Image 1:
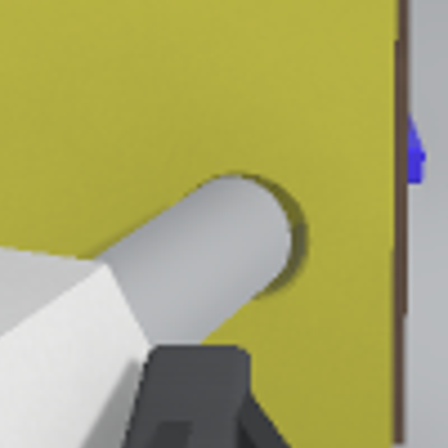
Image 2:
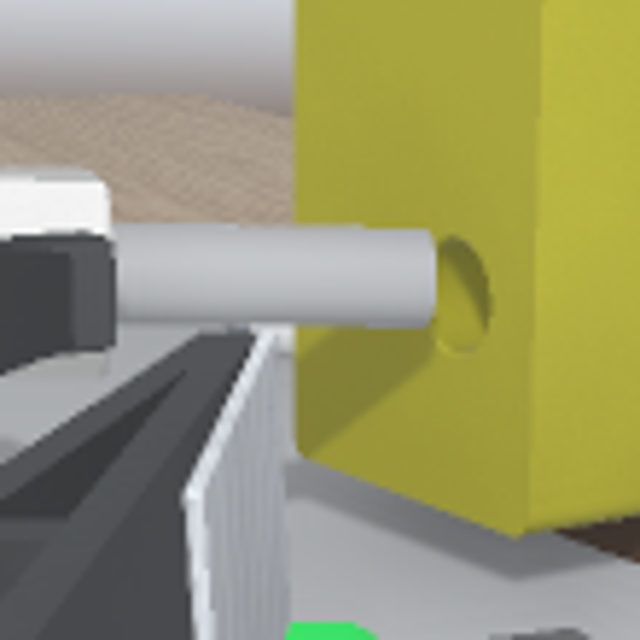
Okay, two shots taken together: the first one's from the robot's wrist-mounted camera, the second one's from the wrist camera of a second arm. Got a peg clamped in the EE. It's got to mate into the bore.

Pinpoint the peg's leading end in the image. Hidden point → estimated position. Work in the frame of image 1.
(236, 233)
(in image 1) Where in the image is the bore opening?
(238, 241)
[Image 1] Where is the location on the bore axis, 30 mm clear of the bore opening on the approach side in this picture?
(210, 385)
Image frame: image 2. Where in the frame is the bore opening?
(454, 297)
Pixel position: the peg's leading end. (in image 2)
(424, 278)
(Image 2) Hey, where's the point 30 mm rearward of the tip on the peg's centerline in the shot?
(151, 274)
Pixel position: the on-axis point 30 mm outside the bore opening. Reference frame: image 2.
(220, 320)
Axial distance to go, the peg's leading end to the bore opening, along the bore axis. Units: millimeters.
4.3 mm
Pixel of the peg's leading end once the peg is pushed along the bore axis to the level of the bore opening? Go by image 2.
(455, 275)
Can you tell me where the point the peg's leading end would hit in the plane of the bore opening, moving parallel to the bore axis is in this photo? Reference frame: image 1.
(240, 216)
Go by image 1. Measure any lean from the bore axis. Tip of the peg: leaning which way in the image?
Right
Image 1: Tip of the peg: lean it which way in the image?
Left
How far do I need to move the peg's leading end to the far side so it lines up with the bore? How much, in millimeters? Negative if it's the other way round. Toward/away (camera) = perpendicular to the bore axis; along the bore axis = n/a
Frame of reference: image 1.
2.4
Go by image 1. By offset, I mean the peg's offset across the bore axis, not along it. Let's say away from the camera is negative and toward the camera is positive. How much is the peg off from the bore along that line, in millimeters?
+2.4 mm
